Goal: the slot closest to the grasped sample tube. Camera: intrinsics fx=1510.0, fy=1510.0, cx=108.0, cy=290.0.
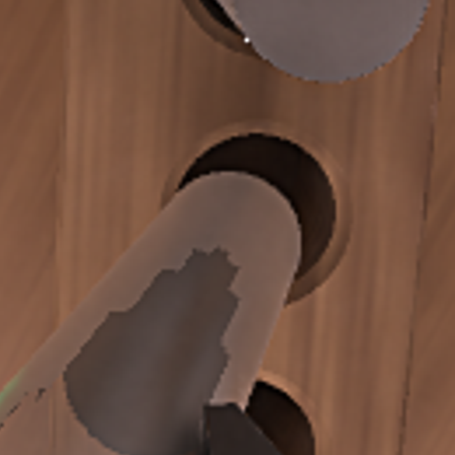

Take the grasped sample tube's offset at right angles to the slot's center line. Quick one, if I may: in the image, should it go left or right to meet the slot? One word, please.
right
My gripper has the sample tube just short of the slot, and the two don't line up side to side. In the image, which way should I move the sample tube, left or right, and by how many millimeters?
Right, 4.0 mm
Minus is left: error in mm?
-4.0 mm
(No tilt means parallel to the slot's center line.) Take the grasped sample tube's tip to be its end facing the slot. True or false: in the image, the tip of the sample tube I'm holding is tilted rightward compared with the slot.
True
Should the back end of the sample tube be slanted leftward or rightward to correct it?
It should be slanted rightward.
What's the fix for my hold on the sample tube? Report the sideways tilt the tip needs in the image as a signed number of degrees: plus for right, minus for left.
-10.6°
